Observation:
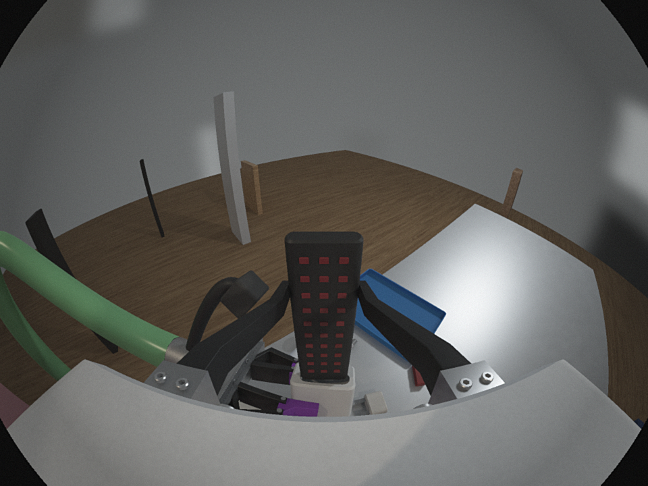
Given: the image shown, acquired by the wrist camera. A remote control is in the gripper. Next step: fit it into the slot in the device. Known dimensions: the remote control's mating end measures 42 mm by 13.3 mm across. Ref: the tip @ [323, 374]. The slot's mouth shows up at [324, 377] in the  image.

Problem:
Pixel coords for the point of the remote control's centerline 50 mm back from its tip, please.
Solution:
[323, 341]
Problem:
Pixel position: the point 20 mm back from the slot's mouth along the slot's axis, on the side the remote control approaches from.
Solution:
[325, 361]
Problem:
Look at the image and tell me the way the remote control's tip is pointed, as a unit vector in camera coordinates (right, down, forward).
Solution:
[0.00, 0.89, 0.45]
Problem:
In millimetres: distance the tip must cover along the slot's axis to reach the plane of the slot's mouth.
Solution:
2.2 mm
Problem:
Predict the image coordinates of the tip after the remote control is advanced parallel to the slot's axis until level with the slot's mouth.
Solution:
[323, 375]
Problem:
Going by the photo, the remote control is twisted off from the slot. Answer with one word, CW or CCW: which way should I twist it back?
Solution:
CW
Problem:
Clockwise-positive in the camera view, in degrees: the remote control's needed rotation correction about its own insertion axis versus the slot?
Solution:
5°
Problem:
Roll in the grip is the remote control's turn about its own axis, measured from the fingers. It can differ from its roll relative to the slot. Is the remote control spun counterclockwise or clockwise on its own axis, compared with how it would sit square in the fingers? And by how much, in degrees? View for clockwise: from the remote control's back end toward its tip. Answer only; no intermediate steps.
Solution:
0 degrees
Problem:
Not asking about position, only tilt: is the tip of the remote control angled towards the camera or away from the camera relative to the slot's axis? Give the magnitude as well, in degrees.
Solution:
away, 18 degrees
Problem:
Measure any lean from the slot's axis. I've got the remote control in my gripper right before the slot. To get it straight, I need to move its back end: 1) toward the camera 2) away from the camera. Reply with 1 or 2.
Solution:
2
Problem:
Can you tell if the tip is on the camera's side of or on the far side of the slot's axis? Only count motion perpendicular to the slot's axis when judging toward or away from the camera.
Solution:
far side
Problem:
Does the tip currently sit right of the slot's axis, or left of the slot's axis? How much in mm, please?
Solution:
left, 0.8 mm
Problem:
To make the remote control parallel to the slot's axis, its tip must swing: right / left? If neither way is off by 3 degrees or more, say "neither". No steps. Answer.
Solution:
neither
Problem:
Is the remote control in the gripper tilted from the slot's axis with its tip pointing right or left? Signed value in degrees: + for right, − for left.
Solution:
1
